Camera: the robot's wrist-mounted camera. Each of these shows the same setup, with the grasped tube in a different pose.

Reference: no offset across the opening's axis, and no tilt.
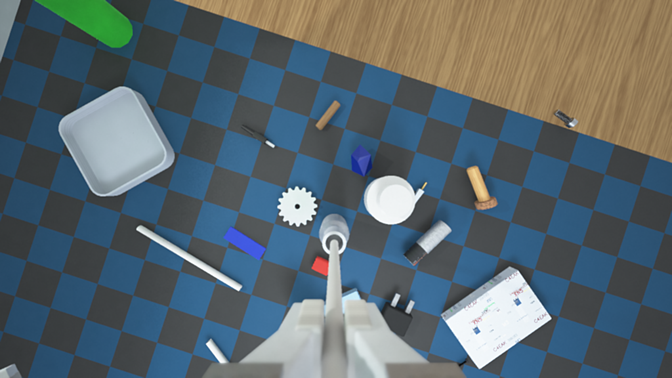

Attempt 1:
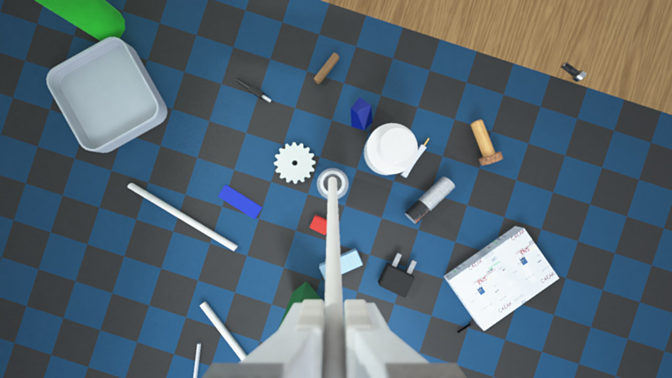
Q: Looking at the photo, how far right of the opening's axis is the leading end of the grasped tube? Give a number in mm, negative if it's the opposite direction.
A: 0.0
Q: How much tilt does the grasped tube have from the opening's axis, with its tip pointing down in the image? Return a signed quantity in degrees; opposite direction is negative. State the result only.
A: -27
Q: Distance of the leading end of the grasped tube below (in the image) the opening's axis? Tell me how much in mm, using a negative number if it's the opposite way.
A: -2.3
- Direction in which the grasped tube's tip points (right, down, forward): [-0.01, -0.45, 0.89]
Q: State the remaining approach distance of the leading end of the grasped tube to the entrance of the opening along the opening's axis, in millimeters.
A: Can't tell exactly from nearly end-on: roughly 0 to 20 mm. A side view would help.

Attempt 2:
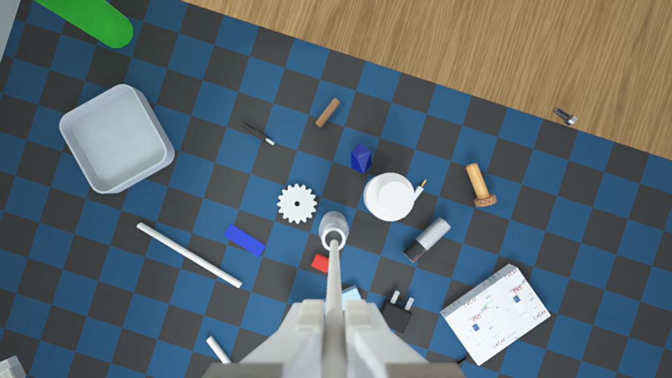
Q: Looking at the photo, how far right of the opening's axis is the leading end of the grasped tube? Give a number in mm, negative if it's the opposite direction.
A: 0.6
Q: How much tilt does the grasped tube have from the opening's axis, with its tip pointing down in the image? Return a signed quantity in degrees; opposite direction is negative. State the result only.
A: 0
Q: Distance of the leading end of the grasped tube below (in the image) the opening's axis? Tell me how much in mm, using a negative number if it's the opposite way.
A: 3.6
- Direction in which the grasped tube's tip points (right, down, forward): [0.00, 0.00, 1.00]
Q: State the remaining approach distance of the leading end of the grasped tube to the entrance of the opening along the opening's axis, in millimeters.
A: Can't tell exactly from nearly end-on: roughly 0 to 19 mm. A side view would help.

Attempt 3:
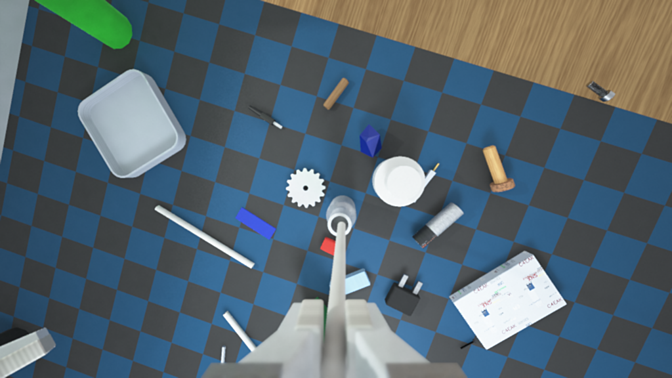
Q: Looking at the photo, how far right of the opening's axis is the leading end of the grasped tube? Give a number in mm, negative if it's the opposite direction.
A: 2.1
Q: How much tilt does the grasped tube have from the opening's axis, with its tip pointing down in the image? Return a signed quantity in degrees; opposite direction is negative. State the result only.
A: -3
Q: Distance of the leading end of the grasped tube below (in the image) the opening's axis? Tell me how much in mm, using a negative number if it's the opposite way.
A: 0.1
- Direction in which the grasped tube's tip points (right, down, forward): [0.05, -0.13, 0.99]
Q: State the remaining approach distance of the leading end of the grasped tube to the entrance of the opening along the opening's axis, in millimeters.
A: Can't tell exactly from nearly end-on: roughly 0 to 20 mm. A side view would help.

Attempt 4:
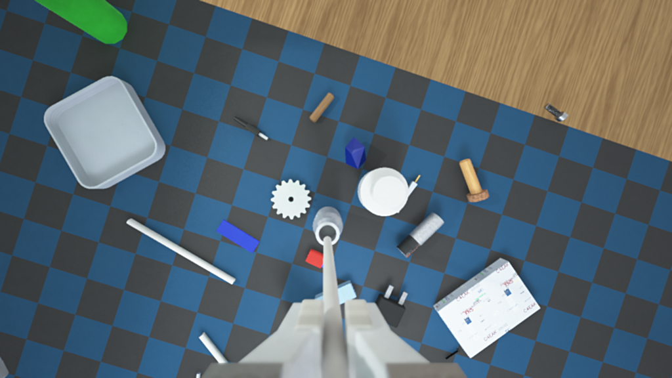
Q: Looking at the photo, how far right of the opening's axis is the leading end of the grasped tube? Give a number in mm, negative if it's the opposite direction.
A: -0.2
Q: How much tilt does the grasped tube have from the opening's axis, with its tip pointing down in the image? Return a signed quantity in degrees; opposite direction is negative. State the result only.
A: -1
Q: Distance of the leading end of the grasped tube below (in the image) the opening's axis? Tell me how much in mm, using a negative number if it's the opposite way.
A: 5.8
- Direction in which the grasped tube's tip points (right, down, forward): [-0.05, -0.02, 1.00]
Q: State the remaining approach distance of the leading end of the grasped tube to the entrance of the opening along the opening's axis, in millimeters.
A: Can't tell exactly from nearly end-on: roughly 0 to 19 mm. A side view would help.

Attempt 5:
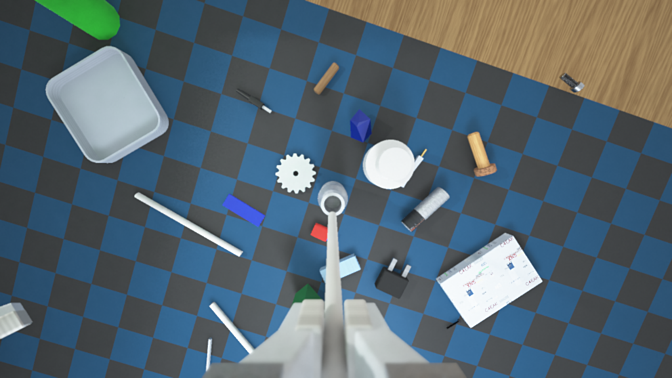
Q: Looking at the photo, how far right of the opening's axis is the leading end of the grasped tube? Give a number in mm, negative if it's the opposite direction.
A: -0.5
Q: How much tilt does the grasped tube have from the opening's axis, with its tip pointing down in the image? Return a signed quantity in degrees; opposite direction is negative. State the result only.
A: -7
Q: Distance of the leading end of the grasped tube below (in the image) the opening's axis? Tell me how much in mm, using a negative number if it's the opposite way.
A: 9.8
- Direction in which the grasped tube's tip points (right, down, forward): [-0.01, -0.20, 0.98]
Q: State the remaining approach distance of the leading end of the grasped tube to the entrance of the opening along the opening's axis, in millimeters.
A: Can't tell exactly from nearly end-on: roughly 0 to 23 mm. A side view would help.

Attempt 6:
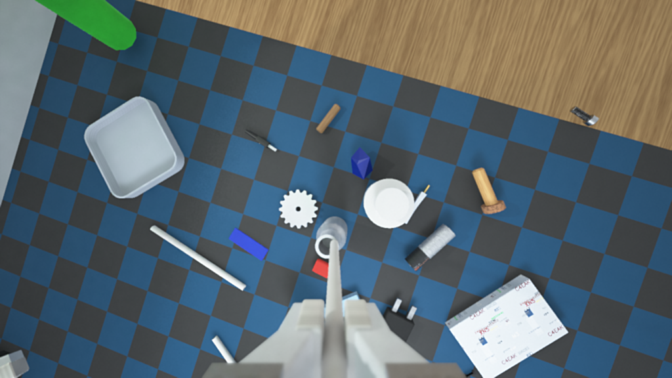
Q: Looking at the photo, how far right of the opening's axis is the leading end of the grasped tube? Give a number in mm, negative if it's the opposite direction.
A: 7.4
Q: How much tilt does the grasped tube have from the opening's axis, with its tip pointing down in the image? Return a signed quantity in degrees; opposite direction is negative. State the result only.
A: 0
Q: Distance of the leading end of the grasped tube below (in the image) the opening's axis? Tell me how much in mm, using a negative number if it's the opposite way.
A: -3.5
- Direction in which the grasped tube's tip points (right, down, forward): [0.00, 0.00, 1.00]
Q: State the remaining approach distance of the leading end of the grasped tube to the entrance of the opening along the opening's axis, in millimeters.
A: Can't tell exactly at this size: roughly 0 to 19 mm. A closer look would help.

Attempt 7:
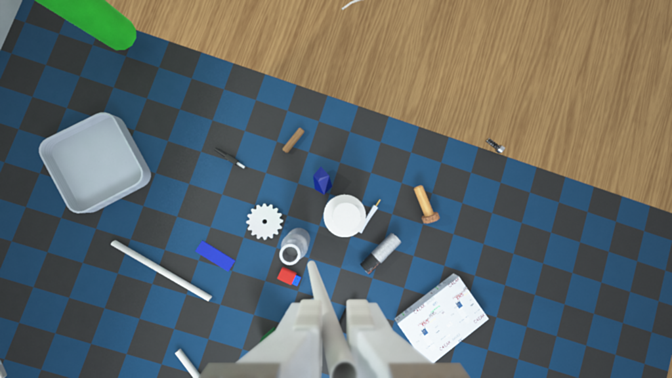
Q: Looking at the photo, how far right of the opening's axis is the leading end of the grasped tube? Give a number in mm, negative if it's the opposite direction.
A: 26.5
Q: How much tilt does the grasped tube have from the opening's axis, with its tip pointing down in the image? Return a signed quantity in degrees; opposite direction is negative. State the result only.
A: 5
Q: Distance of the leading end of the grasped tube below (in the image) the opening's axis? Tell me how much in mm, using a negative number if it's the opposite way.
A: 0.6
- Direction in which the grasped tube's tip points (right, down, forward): [-0.15, 0.14, 0.98]
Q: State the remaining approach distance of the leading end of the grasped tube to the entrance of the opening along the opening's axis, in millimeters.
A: Can't tell exactly at this size: roughly 32 to 61 mm. A closer look would help.
